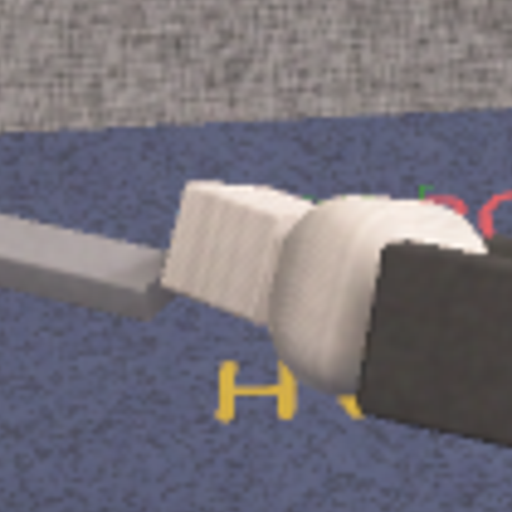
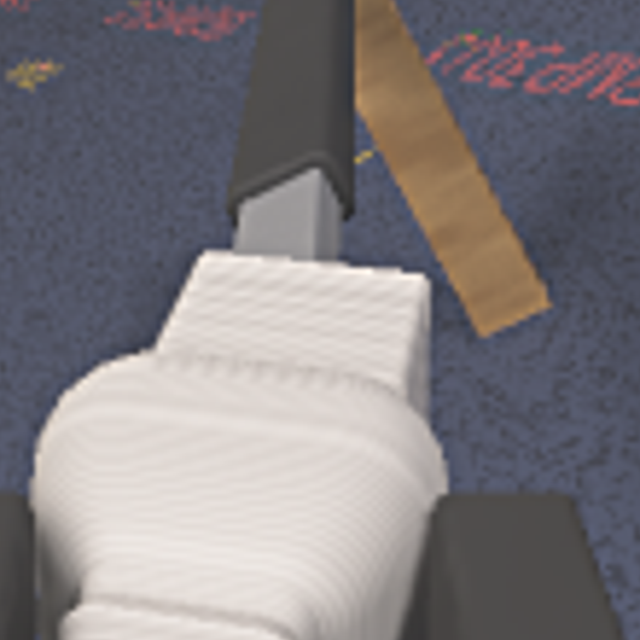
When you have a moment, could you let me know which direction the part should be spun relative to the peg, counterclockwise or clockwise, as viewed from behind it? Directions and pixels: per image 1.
Counterclockwise
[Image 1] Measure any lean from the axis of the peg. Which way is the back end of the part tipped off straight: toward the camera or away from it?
The back end is tipped toward the camera.
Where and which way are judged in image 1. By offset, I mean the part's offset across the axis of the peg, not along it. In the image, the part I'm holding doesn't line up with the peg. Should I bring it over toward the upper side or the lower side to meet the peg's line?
lower
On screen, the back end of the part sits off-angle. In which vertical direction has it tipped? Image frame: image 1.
Down
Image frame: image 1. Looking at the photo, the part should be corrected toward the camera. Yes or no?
Yes
